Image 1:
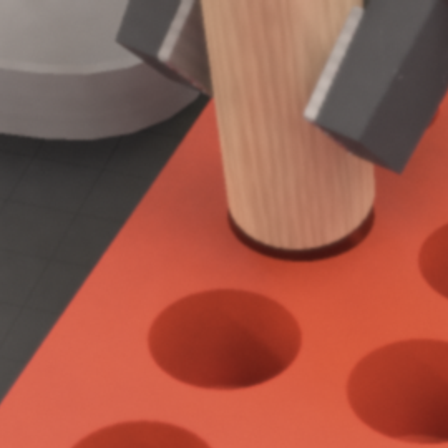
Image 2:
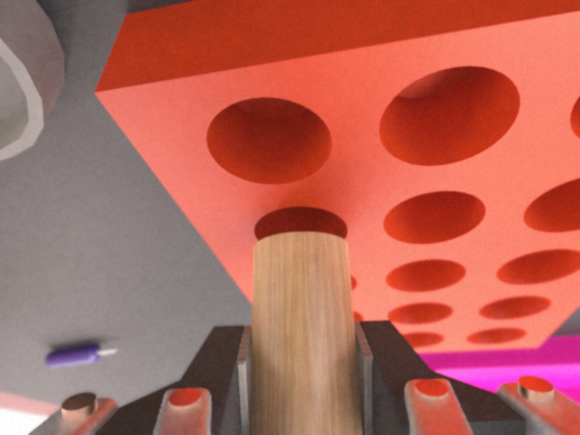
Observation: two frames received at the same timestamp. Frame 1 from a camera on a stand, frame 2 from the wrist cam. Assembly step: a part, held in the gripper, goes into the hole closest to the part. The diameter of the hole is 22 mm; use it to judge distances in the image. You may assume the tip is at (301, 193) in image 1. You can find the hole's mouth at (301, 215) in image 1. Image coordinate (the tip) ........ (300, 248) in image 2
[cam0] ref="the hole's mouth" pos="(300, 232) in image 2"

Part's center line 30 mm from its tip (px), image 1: (286, 45)
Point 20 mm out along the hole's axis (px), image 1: (301, 104)
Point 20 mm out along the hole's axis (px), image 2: (300, 314)
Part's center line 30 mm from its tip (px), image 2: (305, 389)
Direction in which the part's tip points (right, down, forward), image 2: [-0.02, -0.92, 0.39]
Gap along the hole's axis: 4 mm
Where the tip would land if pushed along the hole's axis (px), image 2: (300, 232)
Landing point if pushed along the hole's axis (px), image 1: (300, 215)
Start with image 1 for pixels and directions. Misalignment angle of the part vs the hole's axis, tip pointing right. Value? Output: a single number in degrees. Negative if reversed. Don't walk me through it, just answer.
4
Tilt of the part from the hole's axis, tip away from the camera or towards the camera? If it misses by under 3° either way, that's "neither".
Away
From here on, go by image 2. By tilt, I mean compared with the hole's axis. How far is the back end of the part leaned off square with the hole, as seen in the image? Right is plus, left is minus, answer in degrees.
2°
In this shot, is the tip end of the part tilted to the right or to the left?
It's tilted to the left.
